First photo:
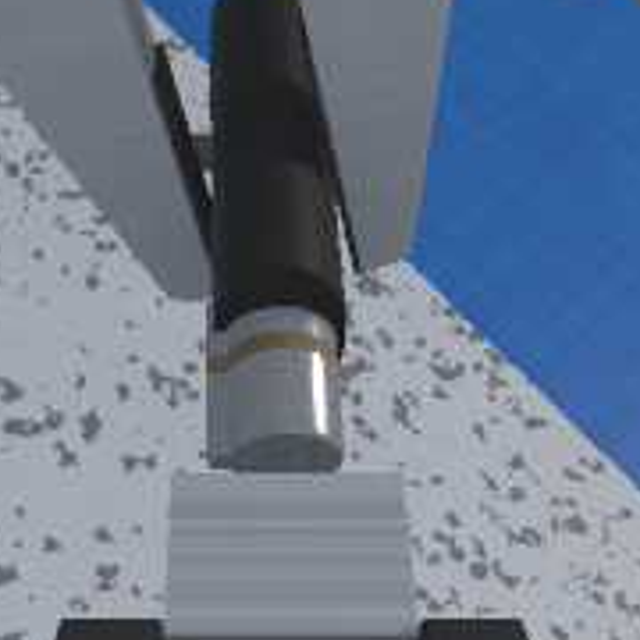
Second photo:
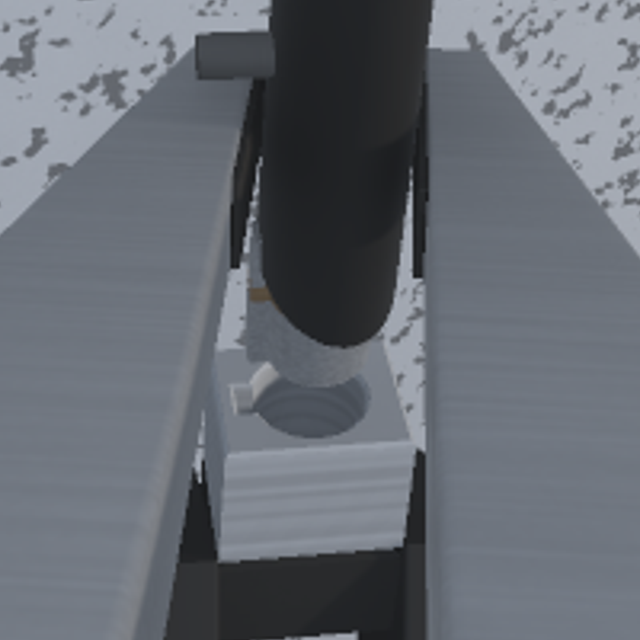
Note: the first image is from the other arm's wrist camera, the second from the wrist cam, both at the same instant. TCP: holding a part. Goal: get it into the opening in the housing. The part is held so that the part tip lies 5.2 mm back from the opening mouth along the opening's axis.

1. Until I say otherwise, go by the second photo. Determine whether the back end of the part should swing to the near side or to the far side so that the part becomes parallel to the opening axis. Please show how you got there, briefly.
If it were straight, the part would be seen about 49° from end-on
It's seen about 42° from end-on
Its back end leans 49 - 42 = 7° to the near side, so its tip points to the far side
=> far side
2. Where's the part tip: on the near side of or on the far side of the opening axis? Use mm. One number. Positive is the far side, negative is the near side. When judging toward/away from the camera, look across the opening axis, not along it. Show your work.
The second photo: tip at [316, 347], opening at [309, 393]
The first photo: tip at [285, 461], opening at [284, 520]
Let g be the gap along the axis, d the offset away from the second photo's camera, and s the offset to the right in the second photo
s ≈ 0.2 mm
In the second photo it looks 3.9 mm out along the axis: 0.74 g + 0.67 d = 3.9
In the first photo it looks 4.4 mm out along the axis: 0.85 g - 0.51 d + 0.1 s = 4.4
Solving: g = 5.2 mm, d = 0.1 mm
=> 0.1
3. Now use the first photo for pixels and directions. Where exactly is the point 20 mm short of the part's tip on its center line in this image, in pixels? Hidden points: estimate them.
[275, 255]
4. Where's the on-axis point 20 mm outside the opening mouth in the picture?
[279, 316]
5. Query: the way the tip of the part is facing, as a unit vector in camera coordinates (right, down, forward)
[0.02, 0.75, -0.66]
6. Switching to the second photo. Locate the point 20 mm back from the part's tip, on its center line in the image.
[332, 173]
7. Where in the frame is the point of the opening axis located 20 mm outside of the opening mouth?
[326, 208]
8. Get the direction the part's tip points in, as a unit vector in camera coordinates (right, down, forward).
[-0.08, 0.83, 0.55]
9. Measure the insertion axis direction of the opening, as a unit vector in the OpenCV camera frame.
[-0.08, 0.89, 0.45]
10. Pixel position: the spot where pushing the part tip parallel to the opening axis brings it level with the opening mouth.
[311, 393]
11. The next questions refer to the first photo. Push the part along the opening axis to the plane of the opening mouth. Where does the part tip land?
[287, 520]
